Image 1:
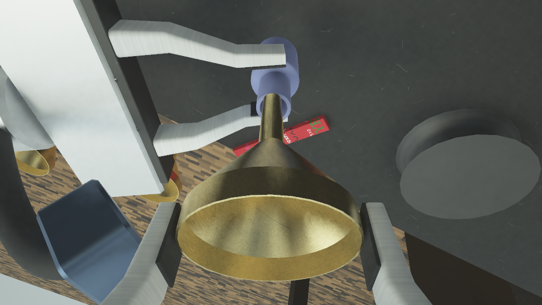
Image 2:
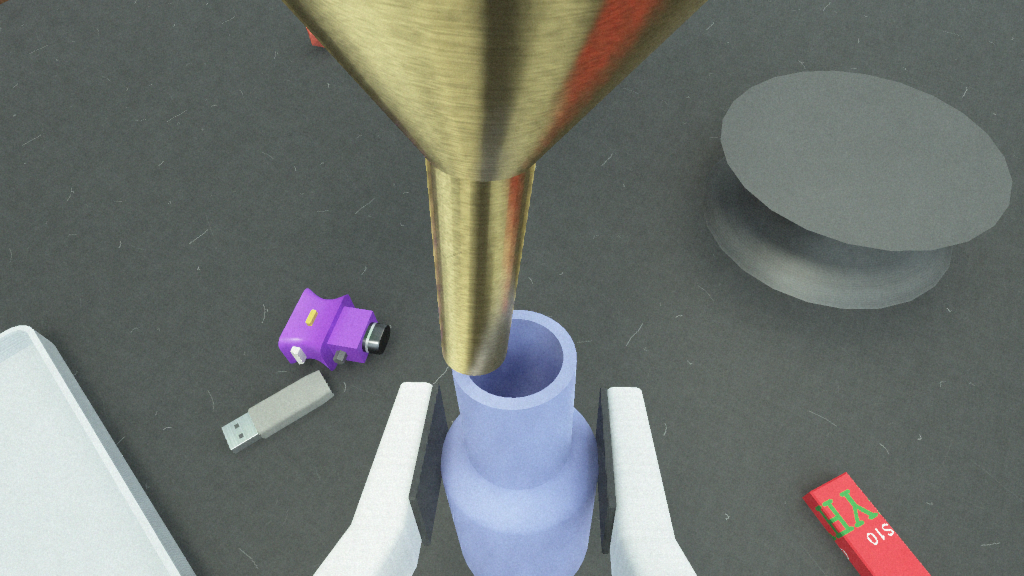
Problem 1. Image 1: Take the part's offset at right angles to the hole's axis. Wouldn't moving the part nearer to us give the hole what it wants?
No
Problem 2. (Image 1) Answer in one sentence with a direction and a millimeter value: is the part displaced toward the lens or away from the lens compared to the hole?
It is displaced 5.8 mm toward the lens.
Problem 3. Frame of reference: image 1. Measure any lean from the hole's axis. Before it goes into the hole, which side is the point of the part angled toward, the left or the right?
It's angled toward the left.
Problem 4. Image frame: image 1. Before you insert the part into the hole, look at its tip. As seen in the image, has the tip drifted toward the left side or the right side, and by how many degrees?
The left side, 2 degrees
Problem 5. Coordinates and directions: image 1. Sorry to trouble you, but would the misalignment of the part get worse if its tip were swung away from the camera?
No
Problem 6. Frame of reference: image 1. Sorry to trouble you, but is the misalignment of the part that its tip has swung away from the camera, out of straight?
No
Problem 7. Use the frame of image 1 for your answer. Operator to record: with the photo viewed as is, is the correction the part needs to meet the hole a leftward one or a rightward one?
Rightward
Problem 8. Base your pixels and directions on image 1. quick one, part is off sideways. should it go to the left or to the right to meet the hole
to the right
